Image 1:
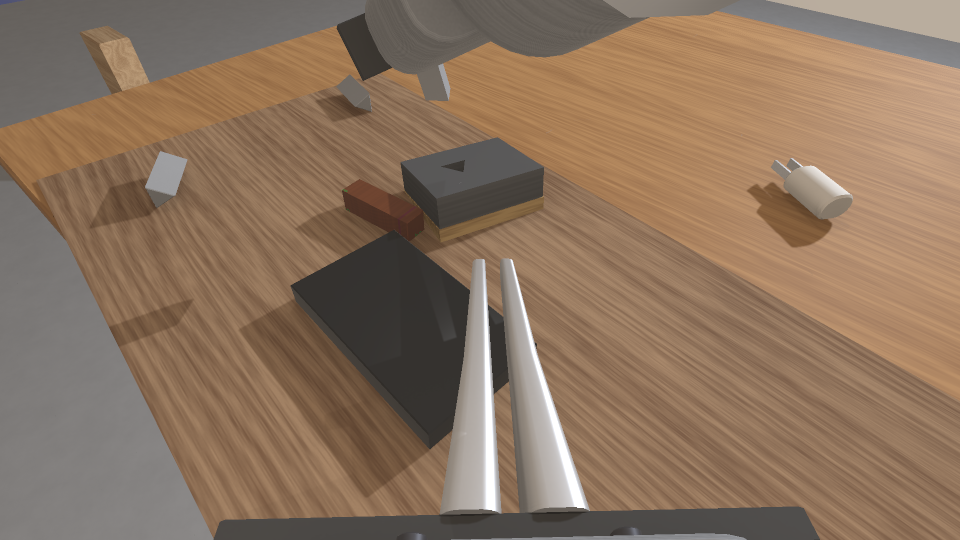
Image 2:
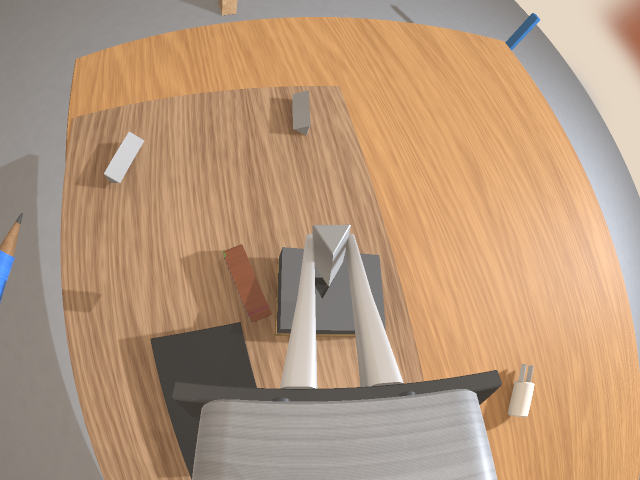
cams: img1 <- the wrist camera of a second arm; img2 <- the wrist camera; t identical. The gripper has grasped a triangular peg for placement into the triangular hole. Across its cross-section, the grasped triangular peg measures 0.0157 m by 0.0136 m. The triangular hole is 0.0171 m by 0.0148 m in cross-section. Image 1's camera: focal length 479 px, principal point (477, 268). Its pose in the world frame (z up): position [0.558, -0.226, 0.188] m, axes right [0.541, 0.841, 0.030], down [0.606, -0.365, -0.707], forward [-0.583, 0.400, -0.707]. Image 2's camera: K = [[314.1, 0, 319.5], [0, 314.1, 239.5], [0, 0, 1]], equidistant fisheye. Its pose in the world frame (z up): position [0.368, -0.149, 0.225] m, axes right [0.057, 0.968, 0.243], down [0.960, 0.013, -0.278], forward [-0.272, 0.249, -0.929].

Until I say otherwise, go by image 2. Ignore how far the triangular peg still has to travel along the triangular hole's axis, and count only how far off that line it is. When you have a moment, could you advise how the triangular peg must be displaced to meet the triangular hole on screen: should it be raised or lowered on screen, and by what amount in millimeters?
Raised, 6.8 mm
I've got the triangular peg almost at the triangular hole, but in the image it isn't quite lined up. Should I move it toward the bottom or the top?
top
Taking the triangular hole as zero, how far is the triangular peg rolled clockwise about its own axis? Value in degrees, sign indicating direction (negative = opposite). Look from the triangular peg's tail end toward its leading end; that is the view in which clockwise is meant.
0
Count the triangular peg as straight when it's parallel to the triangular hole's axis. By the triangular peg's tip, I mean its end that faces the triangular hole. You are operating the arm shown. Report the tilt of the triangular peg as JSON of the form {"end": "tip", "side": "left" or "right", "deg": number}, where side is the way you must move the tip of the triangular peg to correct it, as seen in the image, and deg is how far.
{"end": "tip", "side": "left", "deg": 13}
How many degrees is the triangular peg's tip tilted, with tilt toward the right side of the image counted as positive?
13°
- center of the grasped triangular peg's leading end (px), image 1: (441, 97)
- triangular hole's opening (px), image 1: (456, 166)
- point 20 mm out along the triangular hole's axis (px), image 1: (453, 134)
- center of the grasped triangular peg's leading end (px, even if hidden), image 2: (328, 270)
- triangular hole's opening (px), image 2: (322, 284)
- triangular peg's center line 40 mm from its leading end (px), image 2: (332, 236)
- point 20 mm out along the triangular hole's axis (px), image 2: (330, 275)
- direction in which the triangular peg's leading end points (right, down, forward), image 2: [-0.02, 0.44, 0.90]
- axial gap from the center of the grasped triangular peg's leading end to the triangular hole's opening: 45.5 mm
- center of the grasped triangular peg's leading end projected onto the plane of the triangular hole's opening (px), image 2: (309, 293)
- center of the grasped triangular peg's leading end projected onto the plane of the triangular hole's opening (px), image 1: (448, 173)
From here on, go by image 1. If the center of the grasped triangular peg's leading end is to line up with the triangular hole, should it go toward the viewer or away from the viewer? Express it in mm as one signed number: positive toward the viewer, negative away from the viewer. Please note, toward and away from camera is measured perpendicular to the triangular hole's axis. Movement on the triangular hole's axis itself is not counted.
-9.5
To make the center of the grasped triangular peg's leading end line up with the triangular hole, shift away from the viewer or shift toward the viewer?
away
